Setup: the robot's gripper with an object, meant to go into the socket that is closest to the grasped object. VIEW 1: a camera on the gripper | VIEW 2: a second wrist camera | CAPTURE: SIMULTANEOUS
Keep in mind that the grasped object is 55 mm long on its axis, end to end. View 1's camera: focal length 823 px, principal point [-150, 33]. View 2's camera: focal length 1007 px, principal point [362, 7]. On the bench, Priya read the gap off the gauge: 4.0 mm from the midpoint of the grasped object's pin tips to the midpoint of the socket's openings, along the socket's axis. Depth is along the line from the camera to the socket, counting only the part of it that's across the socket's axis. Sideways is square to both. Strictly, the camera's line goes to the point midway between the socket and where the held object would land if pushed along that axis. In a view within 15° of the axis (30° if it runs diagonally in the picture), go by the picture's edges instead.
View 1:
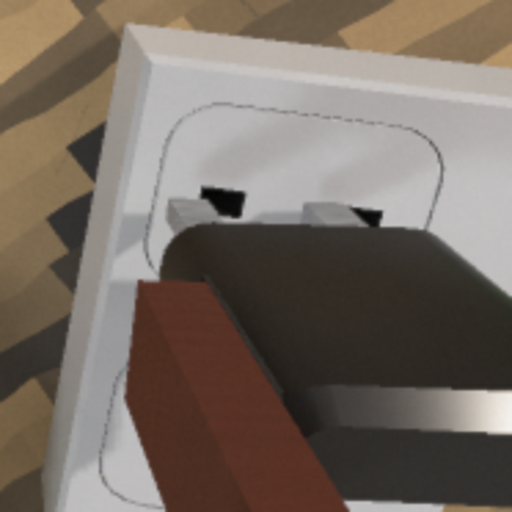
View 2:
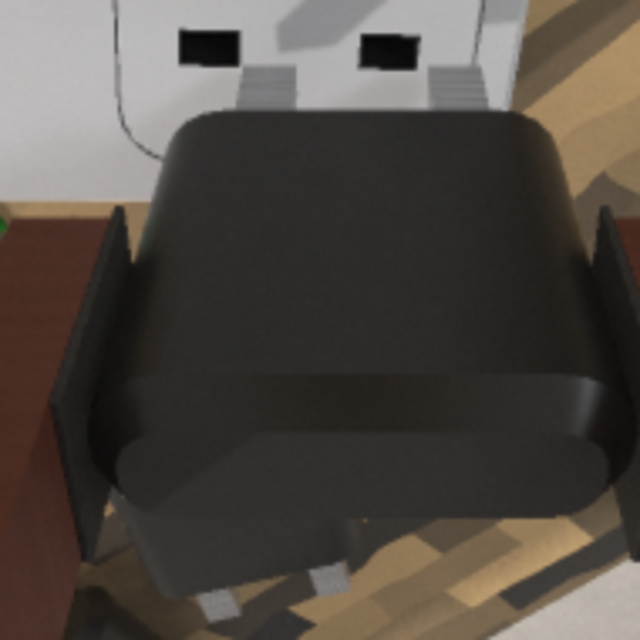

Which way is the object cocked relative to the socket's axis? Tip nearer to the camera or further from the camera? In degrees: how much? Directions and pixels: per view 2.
1° further
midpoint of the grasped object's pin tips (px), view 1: [252, 209]
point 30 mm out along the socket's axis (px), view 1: [366, 316]
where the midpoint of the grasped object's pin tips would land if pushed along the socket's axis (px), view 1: [244, 198]
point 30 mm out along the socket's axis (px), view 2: [313, 209]
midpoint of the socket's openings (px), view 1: [288, 212]
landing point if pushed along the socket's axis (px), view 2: [359, 60]
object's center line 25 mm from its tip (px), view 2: [362, 212]
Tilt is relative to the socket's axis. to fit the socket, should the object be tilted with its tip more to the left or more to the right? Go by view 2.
left
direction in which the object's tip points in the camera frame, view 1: [0.05, -0.28, 0.96]
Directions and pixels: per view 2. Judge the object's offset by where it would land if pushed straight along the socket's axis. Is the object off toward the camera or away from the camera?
away from the camera
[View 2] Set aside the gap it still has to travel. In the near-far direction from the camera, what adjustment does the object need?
Move it nearer the camera.
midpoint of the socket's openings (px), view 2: [300, 50]
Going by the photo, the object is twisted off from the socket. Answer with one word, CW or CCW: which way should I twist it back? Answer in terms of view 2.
CW
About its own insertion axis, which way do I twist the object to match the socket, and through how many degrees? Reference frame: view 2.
Clockwise, through 5 degrees.
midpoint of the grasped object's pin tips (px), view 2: [362, 78]
